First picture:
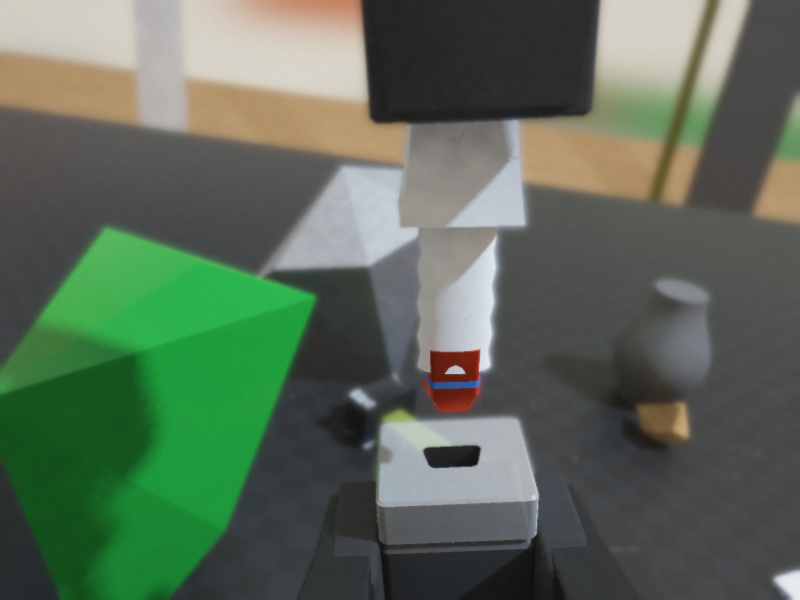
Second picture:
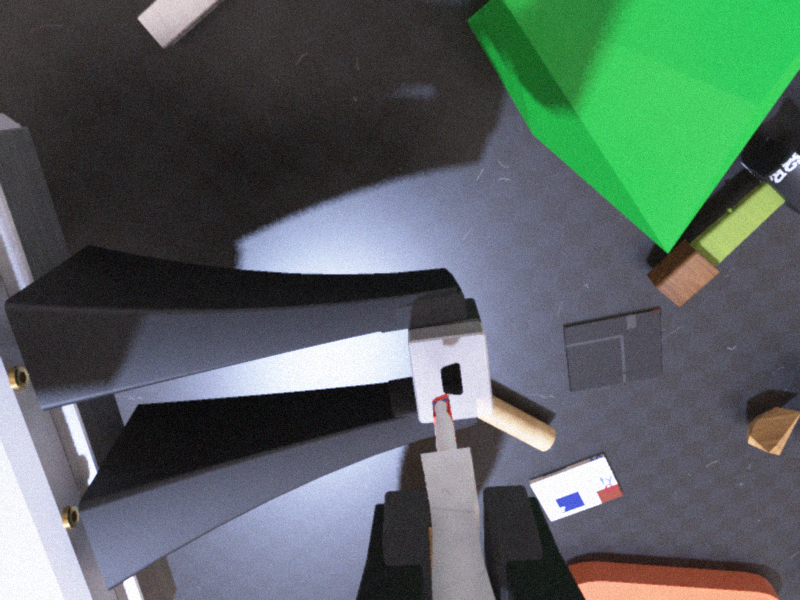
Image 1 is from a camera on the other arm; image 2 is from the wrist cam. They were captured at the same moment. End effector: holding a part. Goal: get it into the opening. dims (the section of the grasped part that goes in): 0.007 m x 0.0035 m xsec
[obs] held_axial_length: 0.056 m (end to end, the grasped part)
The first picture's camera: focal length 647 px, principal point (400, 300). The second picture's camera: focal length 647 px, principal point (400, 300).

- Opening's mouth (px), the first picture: (452, 456)
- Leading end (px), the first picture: (452, 405)
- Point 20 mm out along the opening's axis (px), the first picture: (449, 325)
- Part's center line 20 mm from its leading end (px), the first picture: (457, 255)
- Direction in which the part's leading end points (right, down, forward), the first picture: [0.01, 0.89, 0.45]
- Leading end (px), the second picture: (441, 404)
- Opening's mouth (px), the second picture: (451, 379)
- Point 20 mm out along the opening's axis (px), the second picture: (458, 427)
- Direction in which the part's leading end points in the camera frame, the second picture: [0.00, -0.38, 0.93]
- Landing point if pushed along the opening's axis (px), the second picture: (439, 381)
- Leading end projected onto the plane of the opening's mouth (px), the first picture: (453, 470)

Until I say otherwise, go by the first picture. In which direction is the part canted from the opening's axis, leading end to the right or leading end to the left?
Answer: Left

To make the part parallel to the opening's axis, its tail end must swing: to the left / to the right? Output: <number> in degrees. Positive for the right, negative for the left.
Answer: -2.5

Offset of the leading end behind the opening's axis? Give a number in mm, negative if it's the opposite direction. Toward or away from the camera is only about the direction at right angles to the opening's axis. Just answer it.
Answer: -2.7

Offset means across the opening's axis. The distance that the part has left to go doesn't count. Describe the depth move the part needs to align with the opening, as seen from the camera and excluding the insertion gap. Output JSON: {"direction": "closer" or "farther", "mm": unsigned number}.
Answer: {"direction": "farther", "mm": 2.7}

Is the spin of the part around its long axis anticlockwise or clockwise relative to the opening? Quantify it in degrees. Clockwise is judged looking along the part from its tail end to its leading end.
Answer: 1.5° anticlockwise

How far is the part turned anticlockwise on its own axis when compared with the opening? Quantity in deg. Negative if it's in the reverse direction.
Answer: 1.5

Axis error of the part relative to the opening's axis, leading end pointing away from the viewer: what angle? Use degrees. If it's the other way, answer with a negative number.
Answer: -0.2
